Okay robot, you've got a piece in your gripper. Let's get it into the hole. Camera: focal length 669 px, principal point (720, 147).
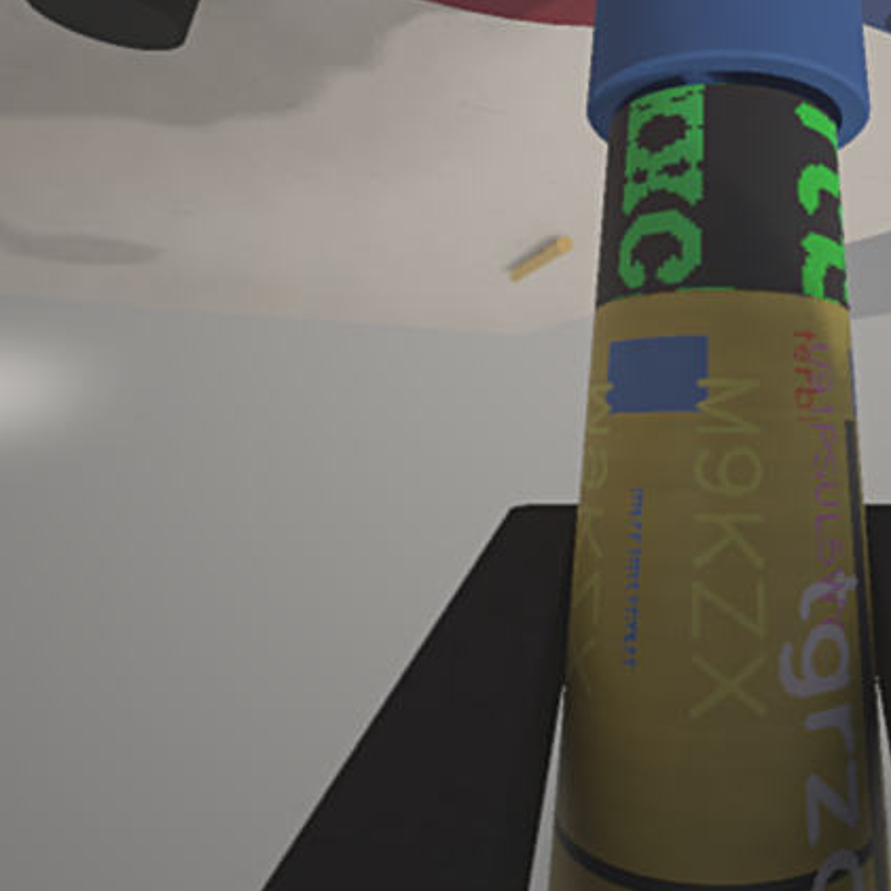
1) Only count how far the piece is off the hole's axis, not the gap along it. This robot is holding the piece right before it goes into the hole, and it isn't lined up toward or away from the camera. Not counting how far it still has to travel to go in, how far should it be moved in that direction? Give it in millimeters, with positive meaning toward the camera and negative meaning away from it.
-2.1 mm
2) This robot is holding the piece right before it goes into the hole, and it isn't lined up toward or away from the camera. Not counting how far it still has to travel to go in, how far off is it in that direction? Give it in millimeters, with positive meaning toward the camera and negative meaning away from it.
+2.1 mm
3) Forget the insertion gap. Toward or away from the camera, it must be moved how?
Away from the camera
